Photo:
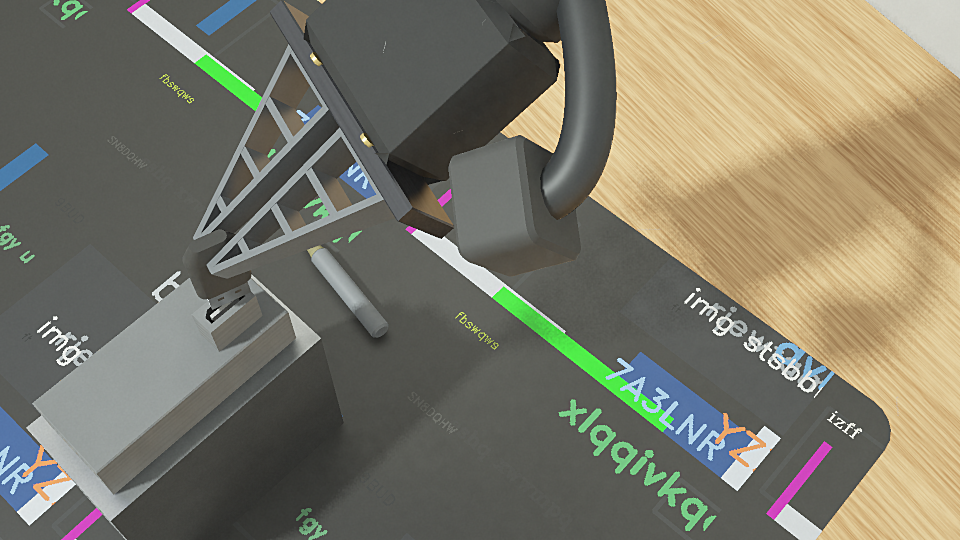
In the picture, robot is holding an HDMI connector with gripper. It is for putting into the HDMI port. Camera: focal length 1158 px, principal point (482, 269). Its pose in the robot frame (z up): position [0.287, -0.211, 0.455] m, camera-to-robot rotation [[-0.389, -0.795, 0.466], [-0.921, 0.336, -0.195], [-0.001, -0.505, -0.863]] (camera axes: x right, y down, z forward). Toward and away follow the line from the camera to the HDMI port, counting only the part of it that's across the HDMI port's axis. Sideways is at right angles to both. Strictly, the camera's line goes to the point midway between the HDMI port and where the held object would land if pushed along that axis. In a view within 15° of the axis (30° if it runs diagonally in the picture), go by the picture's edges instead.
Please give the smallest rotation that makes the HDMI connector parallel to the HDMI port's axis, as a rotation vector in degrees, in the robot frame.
[0, 0, 0]

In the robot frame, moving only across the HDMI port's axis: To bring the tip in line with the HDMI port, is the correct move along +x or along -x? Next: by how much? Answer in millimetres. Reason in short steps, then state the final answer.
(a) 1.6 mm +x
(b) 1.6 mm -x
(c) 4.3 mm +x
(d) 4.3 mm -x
Move right ≈ -2.8 mm, along [0.03, -1.00, 0.00]
Move to the far side ≈ -1.5 mm, along [1.00, 0.03, 0.00]
x: -2.8 × 0.03 + -1.5 × 1.0 = -1.6 mm
So: b

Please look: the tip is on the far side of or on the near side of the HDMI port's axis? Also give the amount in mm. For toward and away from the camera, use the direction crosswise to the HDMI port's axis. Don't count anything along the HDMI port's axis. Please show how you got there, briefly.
Tip at (229, 296), HDMI port at (223, 305)
Gap along the axis ≈ 1.5 mm
Pushed straight in, it lands at (230, 298)
Its miss has a component of 3.9 px to the far side
Scale that way ≈ 2.56 px/mm
Offset = 3.9 / 2.56 = 1.5 mm
So: far side, 1.5 mm

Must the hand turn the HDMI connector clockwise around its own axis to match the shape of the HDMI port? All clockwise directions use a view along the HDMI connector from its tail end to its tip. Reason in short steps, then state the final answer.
Across its tip, its midline runs from (209, 304) to (248, 287)
Matched to the HDMI port, that would run from (213, 309) to (245, 282)
So it's rolled about 17° clockwise
So: no

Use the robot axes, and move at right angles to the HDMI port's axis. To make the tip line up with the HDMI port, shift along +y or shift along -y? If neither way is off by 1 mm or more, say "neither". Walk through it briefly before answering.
Move right ≈ -2.8 mm, along [0.03, -1.00, 0.00]
Move to the far side ≈ -1.5 mm, along [1.00, 0.03, 0.00]
y: -2.8 × -1.0 + -1.5 × 0.03 = 2.8 mm
So: +y

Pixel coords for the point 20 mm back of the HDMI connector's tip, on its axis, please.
(217, 265)

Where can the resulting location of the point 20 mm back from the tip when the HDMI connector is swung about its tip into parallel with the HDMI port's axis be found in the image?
(217, 265)
